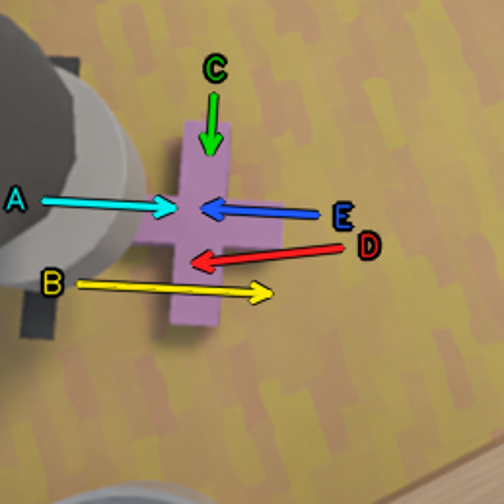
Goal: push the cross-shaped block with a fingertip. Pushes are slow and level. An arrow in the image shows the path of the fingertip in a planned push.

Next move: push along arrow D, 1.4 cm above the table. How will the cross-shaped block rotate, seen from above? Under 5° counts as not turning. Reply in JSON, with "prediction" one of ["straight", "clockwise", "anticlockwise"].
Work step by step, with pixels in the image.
The push goes from (340, 248) to (195, 263).
In the image, it goes mostly left.
The center of mass is at (202, 223).
The push's line passes below the center of mass.
Pushing left, below the center of mass, turns it clockwise.
Answer: {"prediction": "clockwise"}
